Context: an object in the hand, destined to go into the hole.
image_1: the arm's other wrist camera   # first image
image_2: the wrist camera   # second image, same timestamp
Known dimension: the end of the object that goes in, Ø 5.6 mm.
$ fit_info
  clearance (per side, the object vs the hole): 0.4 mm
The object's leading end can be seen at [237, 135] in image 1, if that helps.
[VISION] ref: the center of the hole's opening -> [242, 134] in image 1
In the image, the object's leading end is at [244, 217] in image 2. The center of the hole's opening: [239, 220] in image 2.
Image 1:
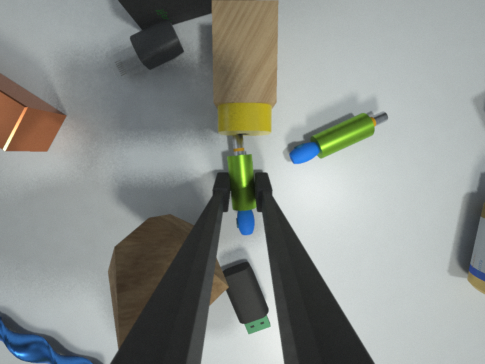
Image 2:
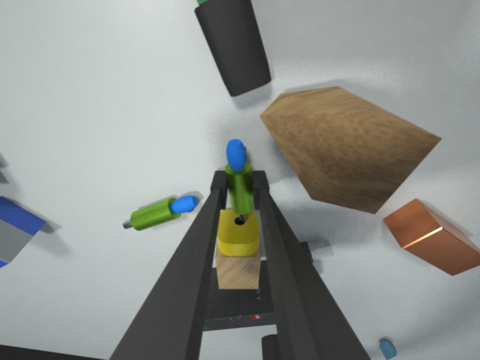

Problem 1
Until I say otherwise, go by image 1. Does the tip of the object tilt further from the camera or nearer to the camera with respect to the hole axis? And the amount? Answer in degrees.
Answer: 0.1 degrees further
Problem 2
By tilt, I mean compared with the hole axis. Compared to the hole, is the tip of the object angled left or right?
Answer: Left.
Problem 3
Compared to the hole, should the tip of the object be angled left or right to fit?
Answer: Right.
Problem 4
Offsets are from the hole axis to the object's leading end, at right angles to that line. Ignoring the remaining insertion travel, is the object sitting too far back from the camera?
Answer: Yes.
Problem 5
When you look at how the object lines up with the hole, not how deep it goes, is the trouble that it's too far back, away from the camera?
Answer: Yes
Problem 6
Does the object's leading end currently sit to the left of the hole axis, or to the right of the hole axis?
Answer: Left
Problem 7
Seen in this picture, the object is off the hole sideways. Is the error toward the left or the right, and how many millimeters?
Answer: Toward the left, 2.6 mm
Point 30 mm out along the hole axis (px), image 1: [242, 192]
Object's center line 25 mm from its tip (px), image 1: [242, 183]
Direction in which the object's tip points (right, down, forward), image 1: [-0.10, -0.99, -0.12]
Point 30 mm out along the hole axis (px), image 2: [239, 182]
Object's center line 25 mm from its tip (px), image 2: [240, 187]
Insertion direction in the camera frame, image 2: [0.00, 0.78, 0.63]
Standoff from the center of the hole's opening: 0.04 cm
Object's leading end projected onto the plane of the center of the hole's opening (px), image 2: [244, 218]
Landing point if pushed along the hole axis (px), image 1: [237, 134]
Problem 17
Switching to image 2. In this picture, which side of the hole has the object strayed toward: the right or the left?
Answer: It has strayed toward the right.
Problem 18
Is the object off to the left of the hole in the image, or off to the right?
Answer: It's off to the right.
